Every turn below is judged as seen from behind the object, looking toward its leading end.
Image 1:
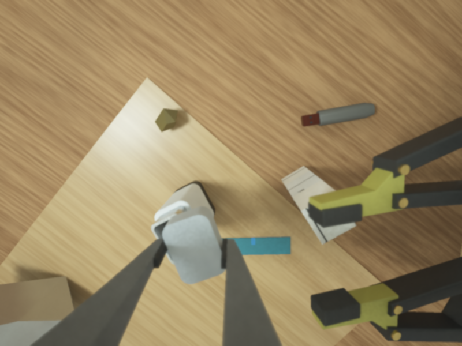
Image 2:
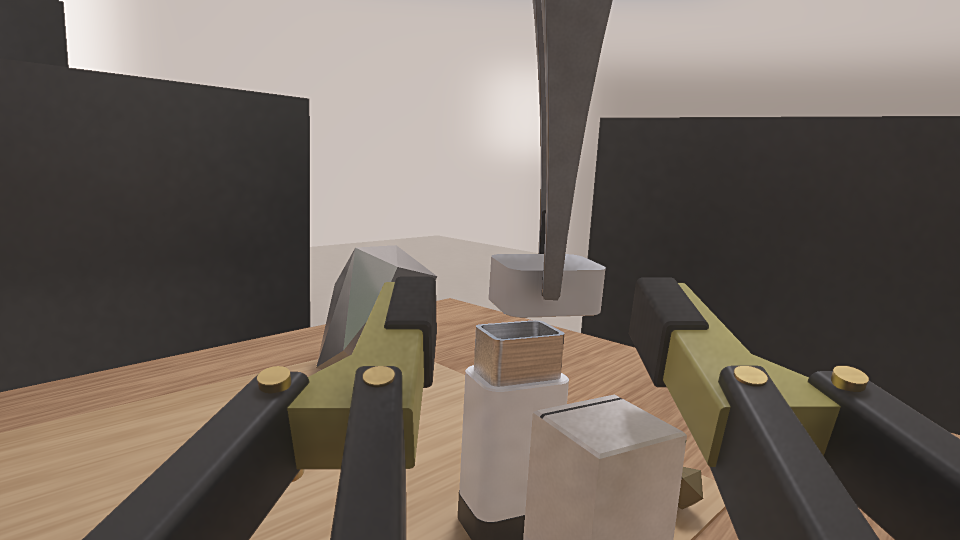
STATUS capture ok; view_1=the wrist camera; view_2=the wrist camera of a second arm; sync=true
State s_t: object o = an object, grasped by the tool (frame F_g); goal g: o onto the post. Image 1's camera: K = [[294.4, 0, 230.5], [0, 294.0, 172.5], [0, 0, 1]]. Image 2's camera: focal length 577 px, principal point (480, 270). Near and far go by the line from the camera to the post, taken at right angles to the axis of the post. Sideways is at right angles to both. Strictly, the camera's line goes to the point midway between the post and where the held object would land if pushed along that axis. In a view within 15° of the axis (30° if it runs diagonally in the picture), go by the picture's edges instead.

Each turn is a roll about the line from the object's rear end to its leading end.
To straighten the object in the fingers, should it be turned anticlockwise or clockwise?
Clockwise

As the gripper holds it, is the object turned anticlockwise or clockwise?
Anticlockwise
